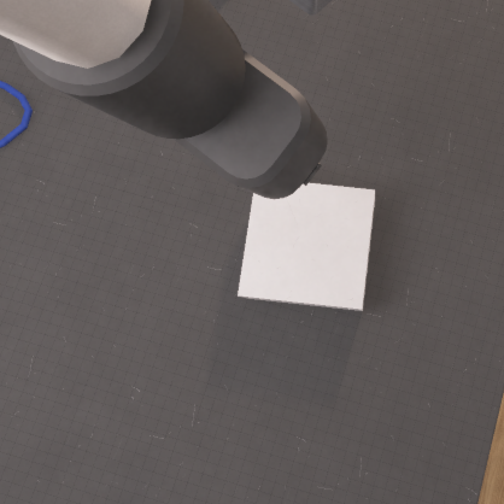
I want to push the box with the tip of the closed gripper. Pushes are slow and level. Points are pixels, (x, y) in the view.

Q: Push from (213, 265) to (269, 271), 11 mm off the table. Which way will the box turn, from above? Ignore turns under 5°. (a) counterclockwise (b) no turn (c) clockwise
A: a
